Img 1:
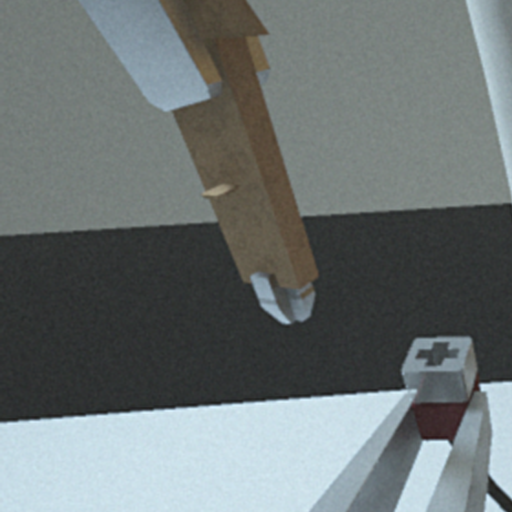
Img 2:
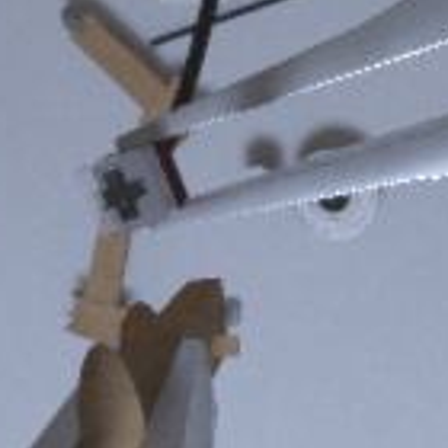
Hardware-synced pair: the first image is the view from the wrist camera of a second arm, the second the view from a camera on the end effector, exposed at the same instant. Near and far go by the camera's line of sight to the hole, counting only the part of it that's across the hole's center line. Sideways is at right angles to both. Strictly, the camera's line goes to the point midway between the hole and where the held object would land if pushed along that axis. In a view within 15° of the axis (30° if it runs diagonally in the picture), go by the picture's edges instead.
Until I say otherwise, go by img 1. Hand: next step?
Roll the held part 16 degrees counterclockwise, as seen from its tail end. Move the held part 29.0 mm right and 5.1 mm to the far side. Then push it straight in.
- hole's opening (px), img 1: (437, 353)
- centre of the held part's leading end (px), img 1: (295, 316)
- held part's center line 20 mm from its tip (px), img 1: (263, 230)
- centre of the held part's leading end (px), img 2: (218, 301)
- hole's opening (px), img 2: (121, 195)
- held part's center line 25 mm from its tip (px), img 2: (192, 339)
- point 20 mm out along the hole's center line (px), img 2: (96, 213)
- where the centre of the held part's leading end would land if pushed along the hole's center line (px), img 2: (234, 274)
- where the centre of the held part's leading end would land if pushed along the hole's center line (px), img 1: (325, 394)
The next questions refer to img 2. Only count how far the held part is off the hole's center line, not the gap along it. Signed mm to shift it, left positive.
23.5 mm
